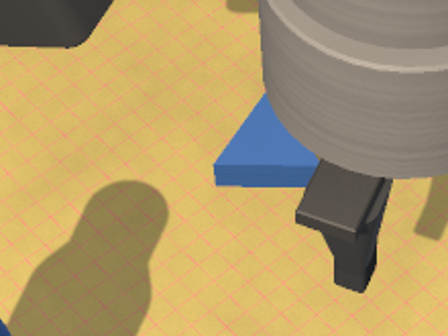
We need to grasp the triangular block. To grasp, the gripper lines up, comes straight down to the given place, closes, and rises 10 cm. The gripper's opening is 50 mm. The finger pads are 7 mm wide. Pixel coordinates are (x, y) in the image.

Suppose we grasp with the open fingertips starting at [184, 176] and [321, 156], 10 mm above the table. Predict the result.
It's held firmly, and lifts cleanly.
